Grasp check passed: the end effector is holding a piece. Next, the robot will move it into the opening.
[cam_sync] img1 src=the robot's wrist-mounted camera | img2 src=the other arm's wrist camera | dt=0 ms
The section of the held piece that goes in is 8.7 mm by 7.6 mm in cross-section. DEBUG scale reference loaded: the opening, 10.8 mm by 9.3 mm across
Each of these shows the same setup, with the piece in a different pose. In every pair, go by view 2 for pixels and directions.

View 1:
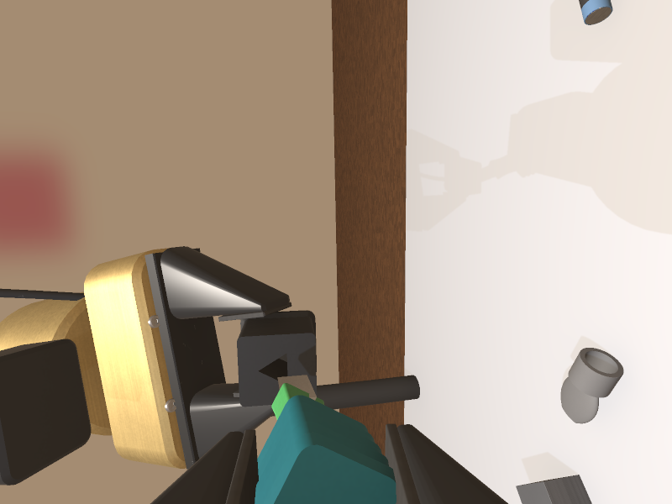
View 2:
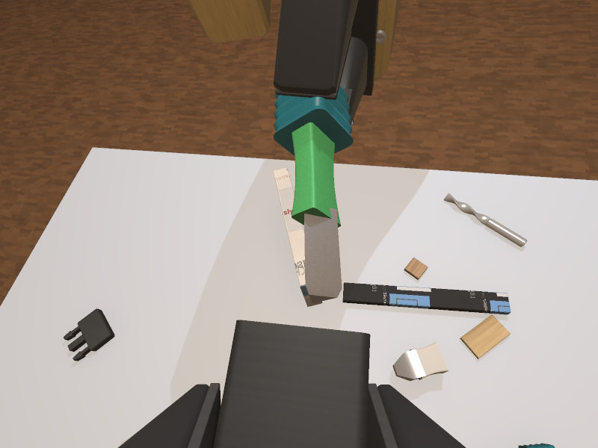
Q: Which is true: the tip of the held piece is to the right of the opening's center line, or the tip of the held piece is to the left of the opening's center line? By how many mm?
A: 1.5 mm right

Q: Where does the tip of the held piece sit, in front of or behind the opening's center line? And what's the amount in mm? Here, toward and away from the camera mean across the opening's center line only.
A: 4.3 mm behind

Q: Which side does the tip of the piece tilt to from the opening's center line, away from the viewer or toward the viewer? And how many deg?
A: 5 degrees toward

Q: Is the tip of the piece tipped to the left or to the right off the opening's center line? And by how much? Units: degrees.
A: 7 degrees right
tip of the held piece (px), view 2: [319, 298]
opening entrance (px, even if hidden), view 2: [308, 334]
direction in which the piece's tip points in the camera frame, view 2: [0.01, 0.88, -0.48]

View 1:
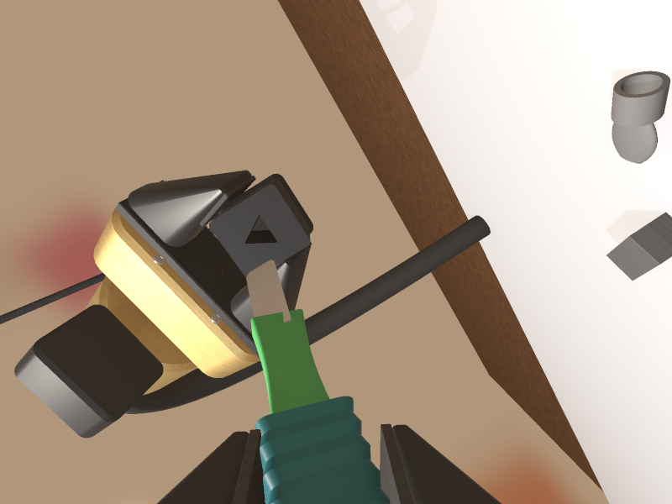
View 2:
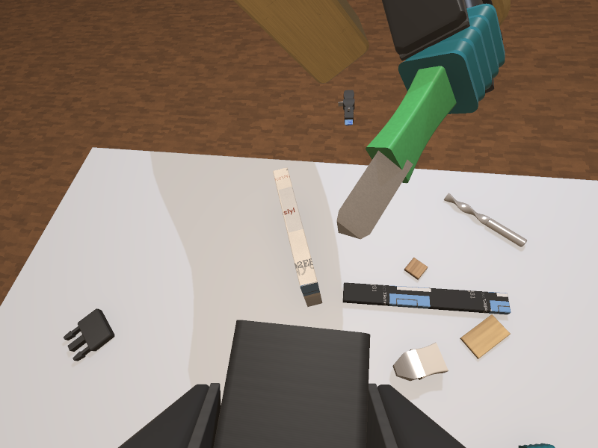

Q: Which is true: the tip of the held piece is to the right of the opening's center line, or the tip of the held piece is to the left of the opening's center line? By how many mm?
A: 5.7 mm right

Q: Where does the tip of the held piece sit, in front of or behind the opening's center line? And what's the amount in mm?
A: 0.4 mm in front

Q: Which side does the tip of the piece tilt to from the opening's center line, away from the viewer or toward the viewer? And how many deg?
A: 3 degrees away

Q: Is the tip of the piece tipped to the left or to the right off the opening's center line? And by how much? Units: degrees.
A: 27 degrees left
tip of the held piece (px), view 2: [345, 231]
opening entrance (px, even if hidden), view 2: [308, 334]
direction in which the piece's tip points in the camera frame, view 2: [-0.55, 0.80, -0.26]

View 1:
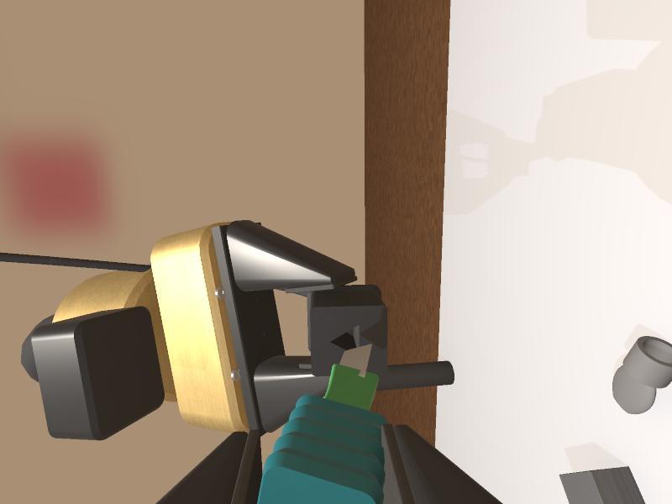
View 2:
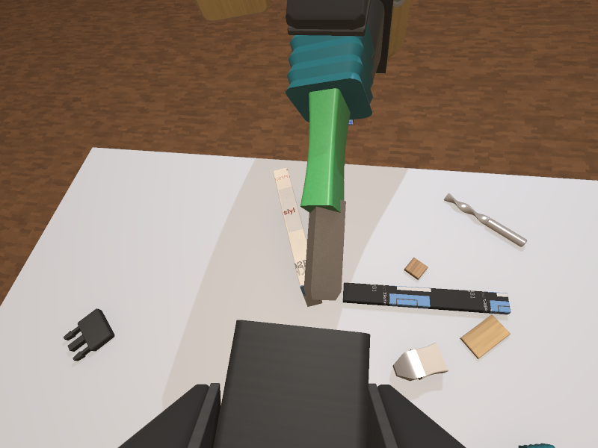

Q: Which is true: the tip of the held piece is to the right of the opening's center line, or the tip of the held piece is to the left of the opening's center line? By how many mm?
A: 1.2 mm right

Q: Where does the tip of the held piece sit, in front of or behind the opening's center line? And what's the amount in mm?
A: 2.9 mm behind

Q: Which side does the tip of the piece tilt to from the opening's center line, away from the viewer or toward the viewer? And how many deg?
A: 13 degrees away

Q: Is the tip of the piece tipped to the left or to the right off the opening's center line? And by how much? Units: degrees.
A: 2 degrees right
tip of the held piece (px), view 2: [318, 299]
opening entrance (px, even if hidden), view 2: [308, 334]
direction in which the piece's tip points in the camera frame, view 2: [-0.07, 0.98, -0.18]

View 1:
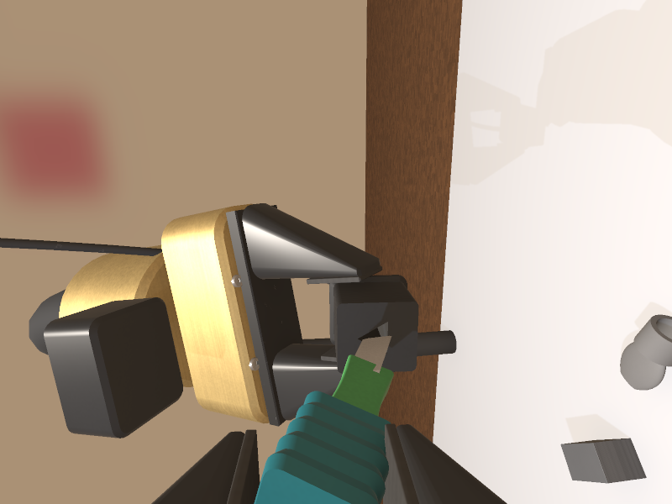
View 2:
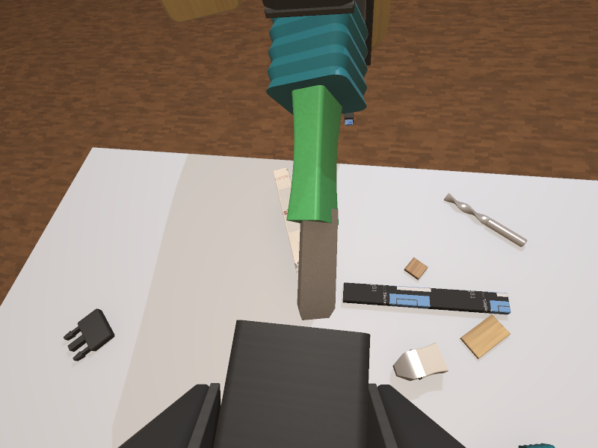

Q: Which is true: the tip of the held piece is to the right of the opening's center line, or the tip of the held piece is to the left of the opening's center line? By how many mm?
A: 0.0 mm

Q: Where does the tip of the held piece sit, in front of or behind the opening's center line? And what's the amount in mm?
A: 0.2 mm behind

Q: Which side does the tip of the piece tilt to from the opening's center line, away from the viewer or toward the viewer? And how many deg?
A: 18 degrees away

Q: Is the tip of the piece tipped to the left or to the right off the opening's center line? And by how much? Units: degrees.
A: 4 degrees right
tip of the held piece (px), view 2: [310, 317]
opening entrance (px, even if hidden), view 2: [308, 334]
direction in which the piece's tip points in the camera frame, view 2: [-0.04, 1.00, -0.08]
